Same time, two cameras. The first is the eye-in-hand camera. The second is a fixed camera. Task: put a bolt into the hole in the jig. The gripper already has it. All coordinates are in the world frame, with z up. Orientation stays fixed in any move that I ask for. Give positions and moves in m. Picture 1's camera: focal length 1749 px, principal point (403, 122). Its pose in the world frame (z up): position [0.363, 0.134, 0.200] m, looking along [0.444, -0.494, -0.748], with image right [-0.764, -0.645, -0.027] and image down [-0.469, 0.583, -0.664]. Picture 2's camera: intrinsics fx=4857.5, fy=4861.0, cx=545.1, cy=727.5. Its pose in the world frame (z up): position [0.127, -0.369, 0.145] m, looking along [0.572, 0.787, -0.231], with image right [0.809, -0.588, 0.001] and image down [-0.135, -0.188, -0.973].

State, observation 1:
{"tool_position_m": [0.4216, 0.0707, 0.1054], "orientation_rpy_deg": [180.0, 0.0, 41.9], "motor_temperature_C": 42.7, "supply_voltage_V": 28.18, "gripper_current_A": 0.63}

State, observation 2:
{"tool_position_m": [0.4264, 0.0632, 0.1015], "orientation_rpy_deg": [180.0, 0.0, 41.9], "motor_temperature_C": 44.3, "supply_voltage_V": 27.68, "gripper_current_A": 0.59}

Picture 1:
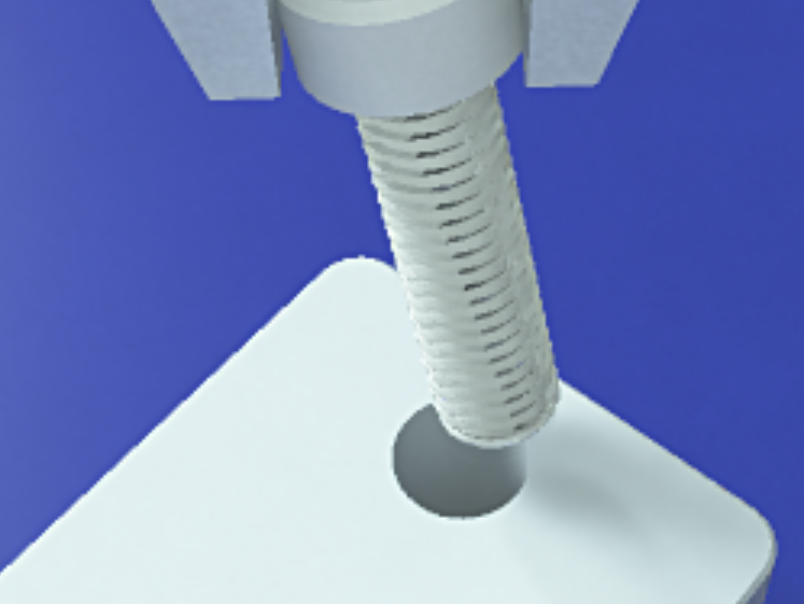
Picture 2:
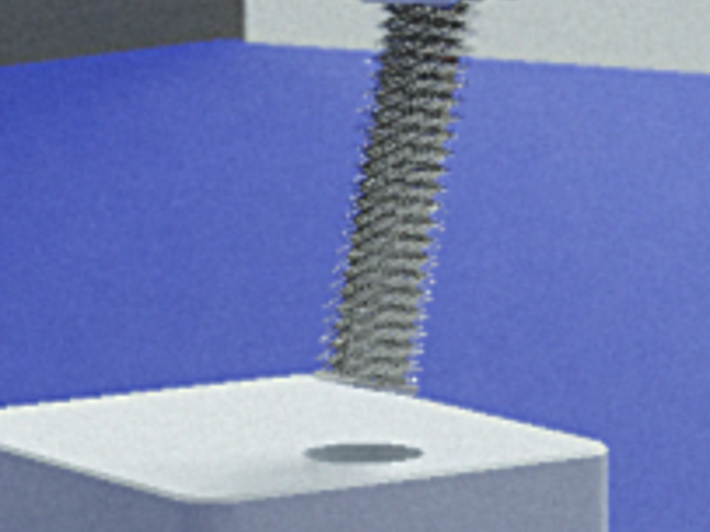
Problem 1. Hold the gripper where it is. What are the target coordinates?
[0.4264, 0.0632, 0.1015]
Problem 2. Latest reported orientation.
[180.0, 0.0, 41.9]
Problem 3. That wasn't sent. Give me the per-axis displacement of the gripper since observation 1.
[0.0048, -0.0075, -0.0039]
